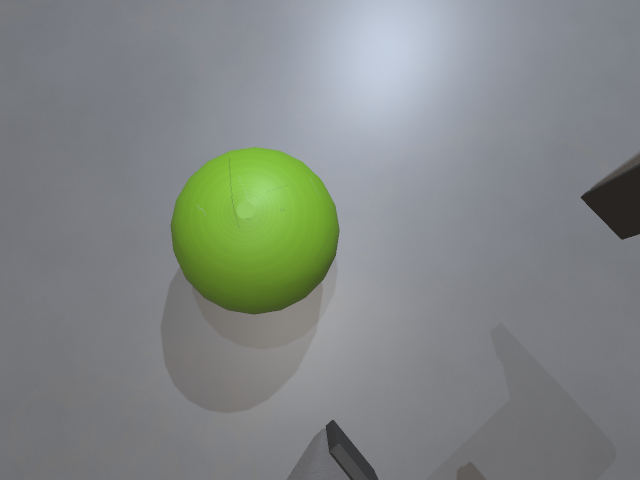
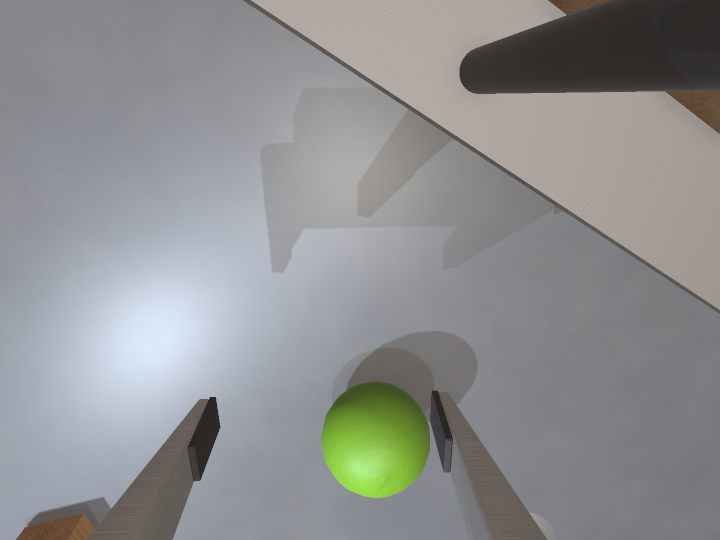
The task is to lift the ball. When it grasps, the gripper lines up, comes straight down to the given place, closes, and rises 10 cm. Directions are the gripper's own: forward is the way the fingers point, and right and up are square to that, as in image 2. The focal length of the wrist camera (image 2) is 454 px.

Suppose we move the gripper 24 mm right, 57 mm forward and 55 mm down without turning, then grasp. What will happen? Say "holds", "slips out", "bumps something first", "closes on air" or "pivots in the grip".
holds

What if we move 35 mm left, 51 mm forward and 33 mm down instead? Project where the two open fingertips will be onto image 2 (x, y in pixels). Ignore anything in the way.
(182, 402) and (342, 398)

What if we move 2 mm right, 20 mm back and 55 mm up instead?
(185, 305) and (457, 299)
